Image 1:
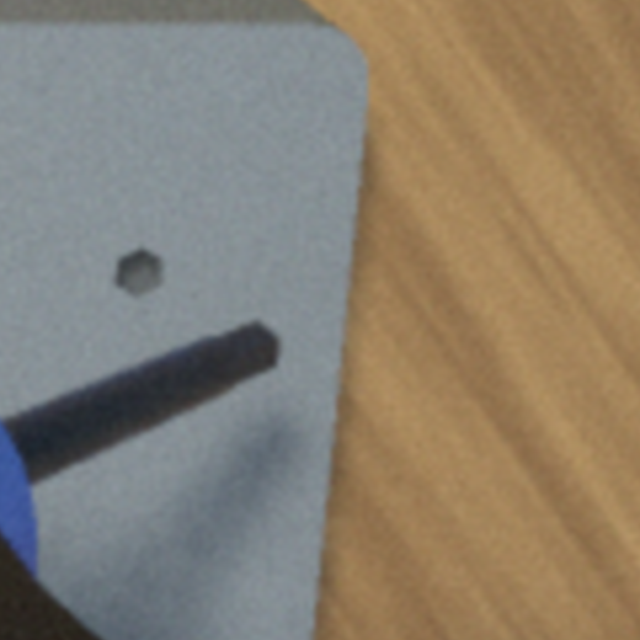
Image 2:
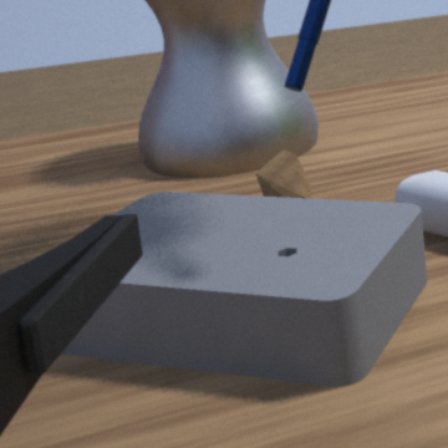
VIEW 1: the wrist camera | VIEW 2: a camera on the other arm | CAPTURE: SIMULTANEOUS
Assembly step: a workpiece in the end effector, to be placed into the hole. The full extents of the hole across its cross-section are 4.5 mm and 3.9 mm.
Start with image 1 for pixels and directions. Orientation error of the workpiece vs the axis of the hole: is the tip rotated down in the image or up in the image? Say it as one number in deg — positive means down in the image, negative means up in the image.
10
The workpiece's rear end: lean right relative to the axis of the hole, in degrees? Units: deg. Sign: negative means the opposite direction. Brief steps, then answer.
Tip at (255, 347)
30 mm back along its center line: (111, 410)
If it were straight, that would be at (385, 523)
The difference has a component of 260.3 px left
At about 16.55 px/mm, that's 260.3 / 16.55 = 15.7 mm
Its rear end leans asin(15.7 / 30) = 32° that way, so its tip points right
Answer: -32
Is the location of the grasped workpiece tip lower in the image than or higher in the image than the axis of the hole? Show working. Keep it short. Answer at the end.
Tip at (255, 347), hole at (139, 272)
Gap along the axis ≈ 35.1 mm
Pushed straight in, it lands at (145, 199)
Its miss has a component of 72.9 px up in the image
Scale that way ≈ 11.43 px/mm
Offset = 72.9 / 11.43 = 6.4 mm
Answer: higher
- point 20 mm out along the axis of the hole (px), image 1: (196, 356)
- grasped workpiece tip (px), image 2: (292, 89)
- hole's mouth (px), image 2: (287, 252)
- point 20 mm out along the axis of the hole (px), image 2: (274, 161)
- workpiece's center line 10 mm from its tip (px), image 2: (307, 40)
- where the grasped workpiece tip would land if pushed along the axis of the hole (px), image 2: (315, 254)
